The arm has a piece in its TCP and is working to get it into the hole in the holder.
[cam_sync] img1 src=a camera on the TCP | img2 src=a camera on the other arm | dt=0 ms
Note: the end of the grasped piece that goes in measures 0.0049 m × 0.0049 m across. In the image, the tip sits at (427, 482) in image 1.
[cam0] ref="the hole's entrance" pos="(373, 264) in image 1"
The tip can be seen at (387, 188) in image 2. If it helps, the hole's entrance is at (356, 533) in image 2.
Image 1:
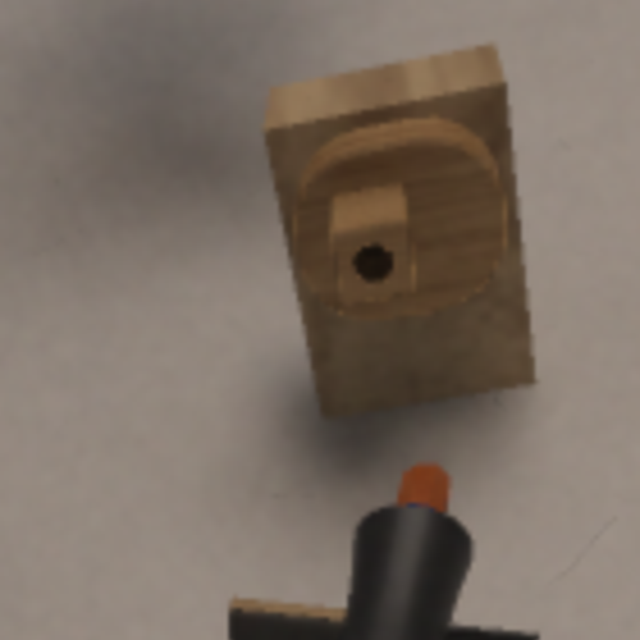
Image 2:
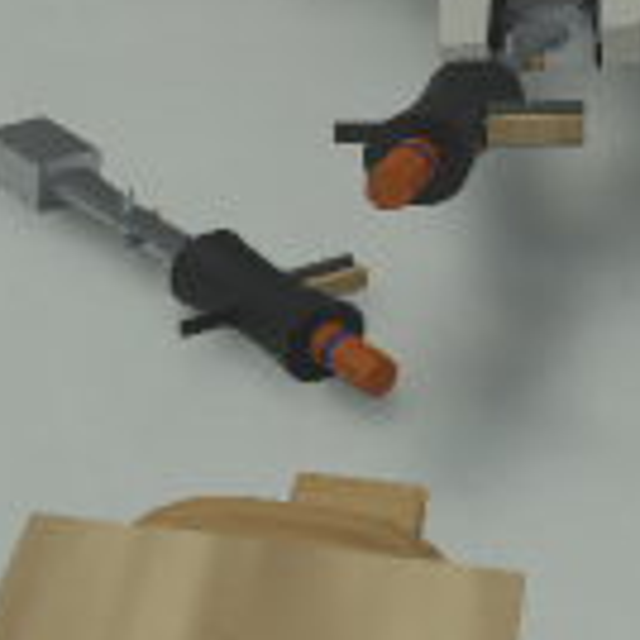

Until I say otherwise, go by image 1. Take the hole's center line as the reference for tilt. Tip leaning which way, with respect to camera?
Toward the camera.
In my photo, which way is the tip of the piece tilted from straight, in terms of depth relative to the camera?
Toward the camera
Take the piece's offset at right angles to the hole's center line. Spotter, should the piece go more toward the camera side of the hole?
No
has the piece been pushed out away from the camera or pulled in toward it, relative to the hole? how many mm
pulled in toward the camera, 3 mm
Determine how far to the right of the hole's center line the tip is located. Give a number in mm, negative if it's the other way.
5
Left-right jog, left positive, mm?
5 mm
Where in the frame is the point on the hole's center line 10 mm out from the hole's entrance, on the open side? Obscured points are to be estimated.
(374, 293)
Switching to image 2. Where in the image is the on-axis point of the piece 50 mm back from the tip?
(508, 68)
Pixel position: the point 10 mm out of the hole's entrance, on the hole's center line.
(371, 474)
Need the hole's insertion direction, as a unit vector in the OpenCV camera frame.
[-0.22, 0.53, -0.82]
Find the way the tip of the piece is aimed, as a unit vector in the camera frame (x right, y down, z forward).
[-0.39, 0.42, -0.82]
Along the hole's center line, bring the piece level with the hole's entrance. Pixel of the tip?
(296, 502)
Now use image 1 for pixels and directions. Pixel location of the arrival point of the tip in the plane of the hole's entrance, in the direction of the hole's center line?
(408, 242)
